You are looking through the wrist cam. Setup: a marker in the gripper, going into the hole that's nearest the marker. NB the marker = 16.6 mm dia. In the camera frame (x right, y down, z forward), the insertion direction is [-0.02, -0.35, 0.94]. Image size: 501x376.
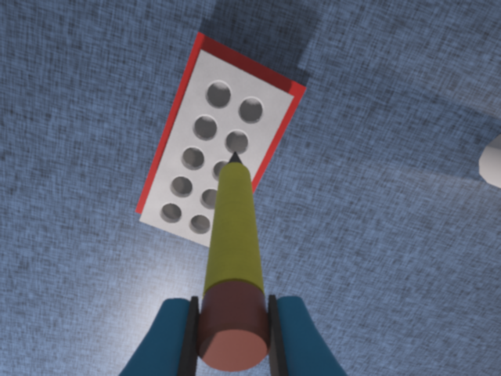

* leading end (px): x=235, y=152
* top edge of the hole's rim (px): x=236, y=130
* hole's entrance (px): x=236, y=142

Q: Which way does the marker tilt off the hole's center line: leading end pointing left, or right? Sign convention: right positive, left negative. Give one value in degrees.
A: -1.5
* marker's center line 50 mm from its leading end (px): x=234, y=185
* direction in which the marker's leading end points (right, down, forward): [-0.05, -0.45, 0.89]
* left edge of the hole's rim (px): x=225, y=142
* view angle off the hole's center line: 11.2°

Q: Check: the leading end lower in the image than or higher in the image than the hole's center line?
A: higher

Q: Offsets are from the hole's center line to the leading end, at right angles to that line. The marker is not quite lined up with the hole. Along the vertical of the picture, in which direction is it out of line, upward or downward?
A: Upward

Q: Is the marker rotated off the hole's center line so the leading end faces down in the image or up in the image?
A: up

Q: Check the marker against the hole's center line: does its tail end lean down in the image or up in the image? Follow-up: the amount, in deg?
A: down, 5.8°
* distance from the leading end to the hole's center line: 2 mm
